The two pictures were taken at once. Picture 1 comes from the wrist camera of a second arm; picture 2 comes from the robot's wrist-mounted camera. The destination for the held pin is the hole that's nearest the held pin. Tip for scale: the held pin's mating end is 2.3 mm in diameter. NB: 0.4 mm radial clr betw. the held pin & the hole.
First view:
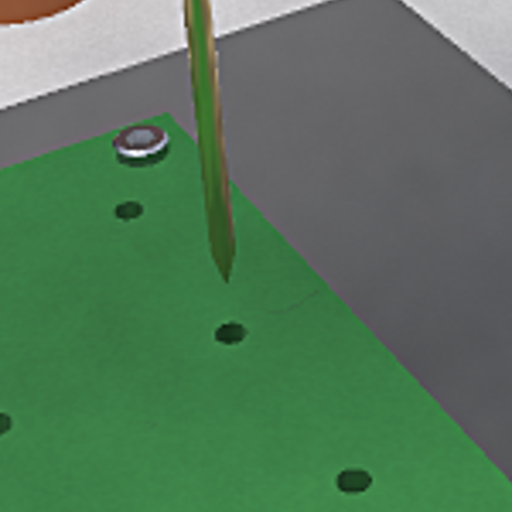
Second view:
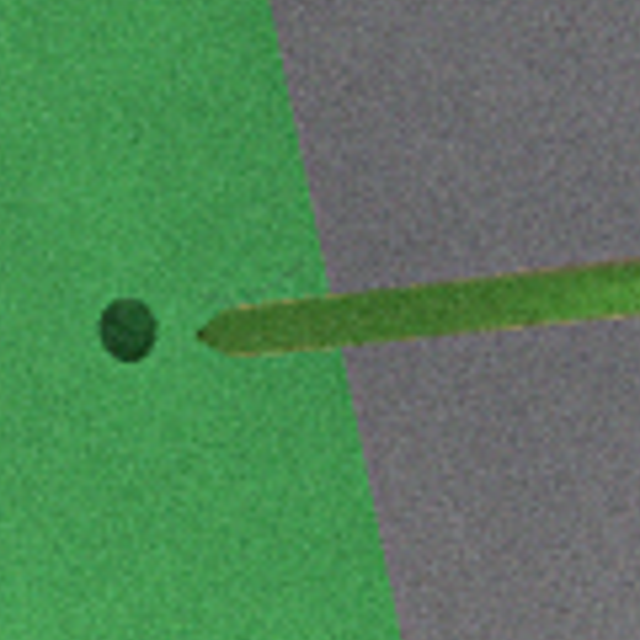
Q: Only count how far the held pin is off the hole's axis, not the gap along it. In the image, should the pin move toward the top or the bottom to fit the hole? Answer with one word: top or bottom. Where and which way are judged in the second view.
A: top
